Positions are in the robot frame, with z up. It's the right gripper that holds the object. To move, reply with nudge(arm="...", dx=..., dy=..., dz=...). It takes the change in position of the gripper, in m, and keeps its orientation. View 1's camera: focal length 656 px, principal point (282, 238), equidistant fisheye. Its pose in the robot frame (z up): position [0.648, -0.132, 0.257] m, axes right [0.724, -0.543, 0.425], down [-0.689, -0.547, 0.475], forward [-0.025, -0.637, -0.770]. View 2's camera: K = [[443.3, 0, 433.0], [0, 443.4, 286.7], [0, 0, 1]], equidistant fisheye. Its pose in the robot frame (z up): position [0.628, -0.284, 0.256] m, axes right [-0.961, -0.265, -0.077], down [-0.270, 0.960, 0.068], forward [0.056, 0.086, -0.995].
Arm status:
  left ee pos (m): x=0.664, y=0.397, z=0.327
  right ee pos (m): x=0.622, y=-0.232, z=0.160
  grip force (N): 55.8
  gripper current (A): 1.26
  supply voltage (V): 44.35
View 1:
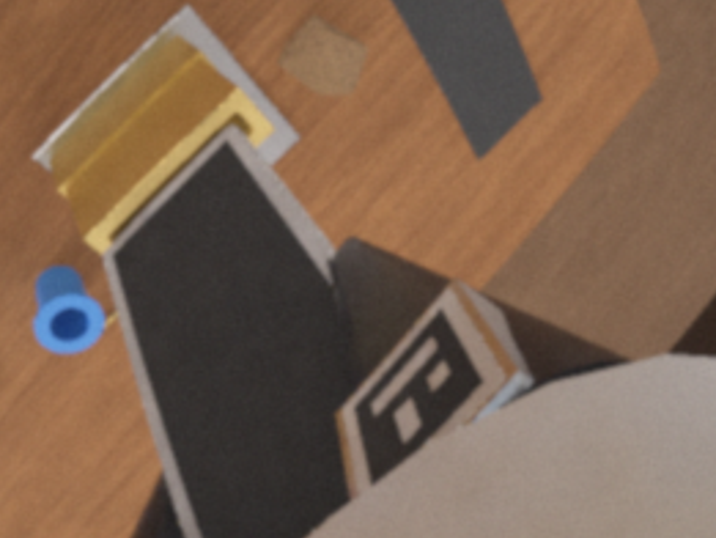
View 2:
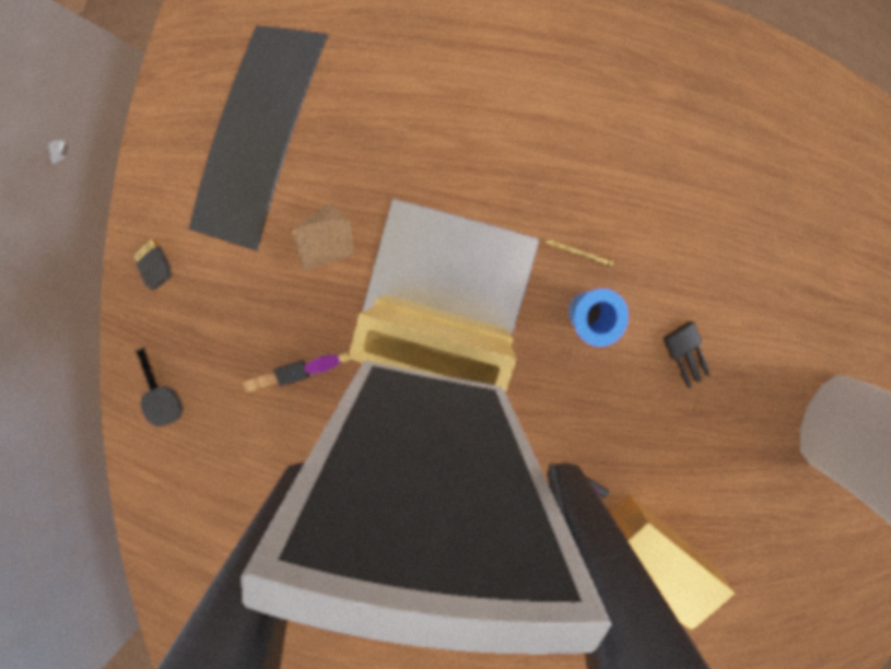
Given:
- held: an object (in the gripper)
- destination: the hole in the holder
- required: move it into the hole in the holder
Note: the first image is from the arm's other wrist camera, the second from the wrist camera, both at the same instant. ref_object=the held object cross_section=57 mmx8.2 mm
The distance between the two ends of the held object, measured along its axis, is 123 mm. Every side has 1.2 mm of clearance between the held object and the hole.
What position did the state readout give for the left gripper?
x=0.664, y=0.397, z=0.327

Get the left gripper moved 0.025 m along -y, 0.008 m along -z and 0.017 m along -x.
nudge(arm="left", dx=-0.017, dy=-0.025, dz=-0.008)

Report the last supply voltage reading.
44.35 V
